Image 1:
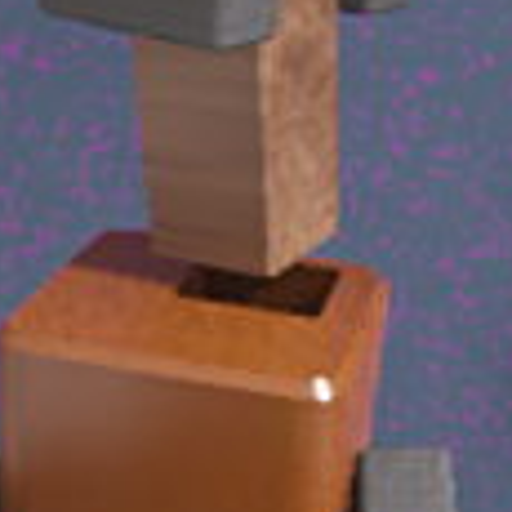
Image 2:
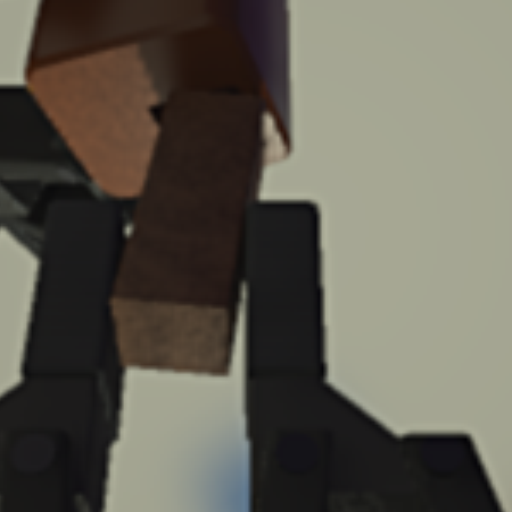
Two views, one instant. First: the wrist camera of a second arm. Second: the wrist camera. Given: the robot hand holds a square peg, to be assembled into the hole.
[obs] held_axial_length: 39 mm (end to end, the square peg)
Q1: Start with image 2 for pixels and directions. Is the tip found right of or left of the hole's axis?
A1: Right

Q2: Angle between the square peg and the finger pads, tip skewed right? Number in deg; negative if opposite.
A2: 6.6
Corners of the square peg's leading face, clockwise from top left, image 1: (149, 252), (225, 205), (341, 226), (270, 278)
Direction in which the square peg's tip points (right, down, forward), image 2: [0.10, -0.73, 0.68]
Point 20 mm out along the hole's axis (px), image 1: (278, 75)
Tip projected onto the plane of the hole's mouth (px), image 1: (244, 270)

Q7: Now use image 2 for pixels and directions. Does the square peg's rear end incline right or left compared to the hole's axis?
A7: Left
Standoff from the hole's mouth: 3 mm
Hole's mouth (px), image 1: (260, 282)
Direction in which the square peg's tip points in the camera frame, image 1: [0.04, 0.83, 0.55]
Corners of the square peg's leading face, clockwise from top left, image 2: (168, 89), (265, 97), (264, 167), (174, 159)
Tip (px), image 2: (218, 129)
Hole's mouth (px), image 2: (208, 127)
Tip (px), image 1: (246, 239)
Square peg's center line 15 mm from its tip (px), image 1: (238, 88)
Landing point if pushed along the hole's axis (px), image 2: (218, 114)

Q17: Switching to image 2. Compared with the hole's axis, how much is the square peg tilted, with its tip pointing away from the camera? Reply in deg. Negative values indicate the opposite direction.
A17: 4.1

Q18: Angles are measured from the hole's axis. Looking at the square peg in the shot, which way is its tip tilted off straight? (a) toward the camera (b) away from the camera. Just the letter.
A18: b
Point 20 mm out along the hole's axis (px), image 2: (203, 230)

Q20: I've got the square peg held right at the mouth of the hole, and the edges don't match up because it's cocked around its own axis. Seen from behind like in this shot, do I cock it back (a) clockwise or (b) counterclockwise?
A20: b

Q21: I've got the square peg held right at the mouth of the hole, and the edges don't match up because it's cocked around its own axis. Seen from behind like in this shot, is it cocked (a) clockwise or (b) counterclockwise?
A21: a

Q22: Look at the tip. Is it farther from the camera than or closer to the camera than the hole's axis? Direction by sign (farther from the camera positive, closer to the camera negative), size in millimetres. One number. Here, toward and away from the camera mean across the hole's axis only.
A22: -3

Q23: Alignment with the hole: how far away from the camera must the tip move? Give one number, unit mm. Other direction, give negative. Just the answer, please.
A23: 3

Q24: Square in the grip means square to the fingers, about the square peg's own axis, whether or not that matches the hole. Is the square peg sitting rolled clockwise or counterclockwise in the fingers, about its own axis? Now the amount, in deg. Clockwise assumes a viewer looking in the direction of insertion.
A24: Clockwise, 0.3 deg

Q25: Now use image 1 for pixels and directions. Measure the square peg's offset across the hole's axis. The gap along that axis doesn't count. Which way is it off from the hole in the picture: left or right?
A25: Left

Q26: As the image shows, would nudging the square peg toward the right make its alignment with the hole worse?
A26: No
